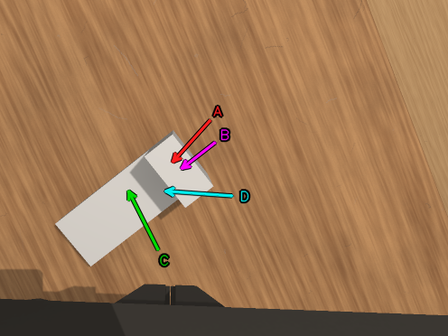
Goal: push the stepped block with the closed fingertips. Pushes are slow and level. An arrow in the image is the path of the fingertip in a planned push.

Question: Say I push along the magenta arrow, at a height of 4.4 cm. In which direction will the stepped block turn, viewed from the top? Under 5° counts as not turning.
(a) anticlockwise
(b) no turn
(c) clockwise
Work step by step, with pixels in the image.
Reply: The push goes from (214, 142) to (182, 168).
In the image, it goes mostly left.
The center of mass is at (149, 186). Projected to the push's height, it's at (146, 195).
The push's line passes through the center of mass.
Pushing left, through the center of mass, slides it with almost no turn.
Answer: b
